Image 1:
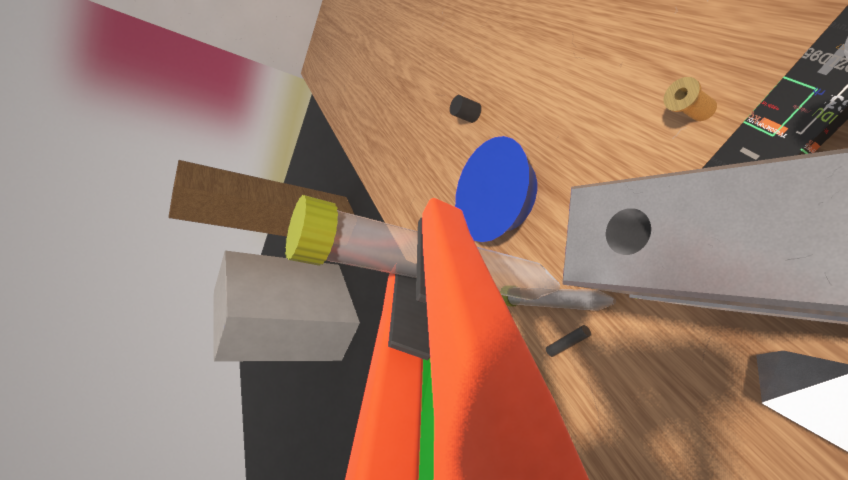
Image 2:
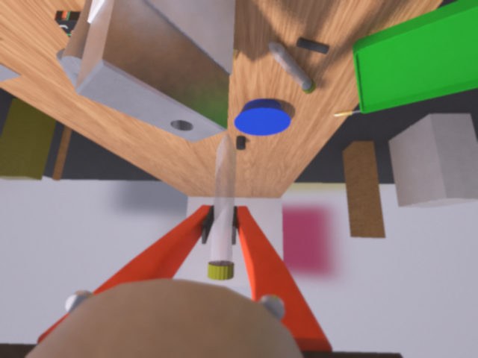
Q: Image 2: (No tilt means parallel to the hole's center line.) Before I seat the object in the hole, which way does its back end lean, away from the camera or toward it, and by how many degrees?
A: Away from the camera, by 5 degrees.

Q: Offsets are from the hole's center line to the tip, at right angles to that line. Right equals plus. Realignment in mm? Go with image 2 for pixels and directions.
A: -32.9 mm
